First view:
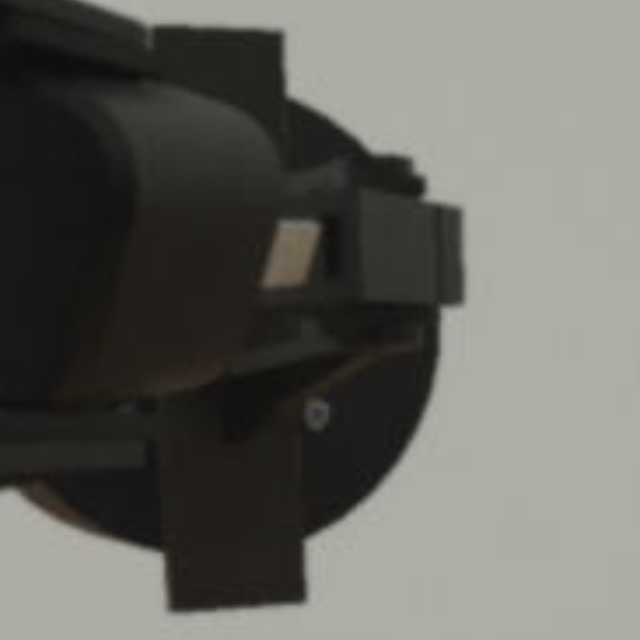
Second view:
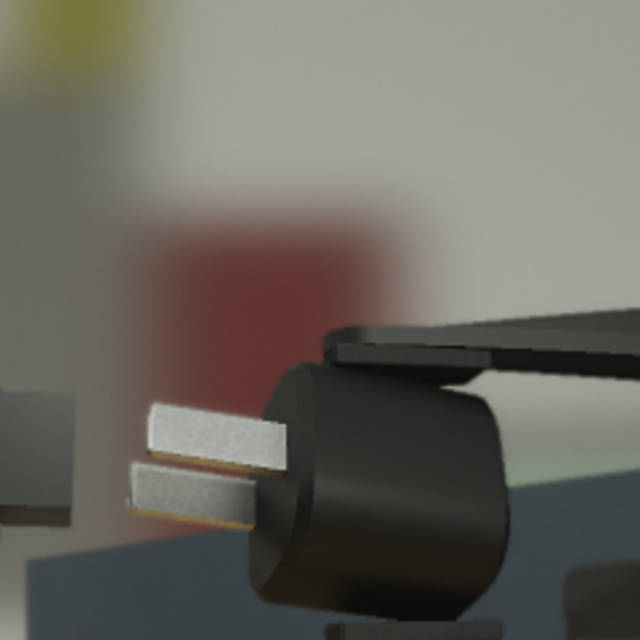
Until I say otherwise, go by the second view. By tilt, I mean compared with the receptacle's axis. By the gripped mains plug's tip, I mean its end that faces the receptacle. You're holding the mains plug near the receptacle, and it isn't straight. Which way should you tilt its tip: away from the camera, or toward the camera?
away

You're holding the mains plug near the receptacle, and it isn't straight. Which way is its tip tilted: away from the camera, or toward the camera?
toward

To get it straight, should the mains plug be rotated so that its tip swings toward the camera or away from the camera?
Away from the camera

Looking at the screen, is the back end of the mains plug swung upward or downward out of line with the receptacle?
downward

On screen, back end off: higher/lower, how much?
Lower, 6°

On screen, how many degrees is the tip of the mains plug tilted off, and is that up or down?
6°, up

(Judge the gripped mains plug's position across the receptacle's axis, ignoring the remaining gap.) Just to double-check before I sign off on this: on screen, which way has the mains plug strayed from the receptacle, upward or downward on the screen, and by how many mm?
Upward, 1 mm

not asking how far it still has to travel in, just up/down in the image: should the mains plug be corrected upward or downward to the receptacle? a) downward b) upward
a

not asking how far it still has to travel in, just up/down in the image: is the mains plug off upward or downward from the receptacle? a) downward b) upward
b

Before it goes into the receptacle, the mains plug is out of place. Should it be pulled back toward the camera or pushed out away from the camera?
Pulled back
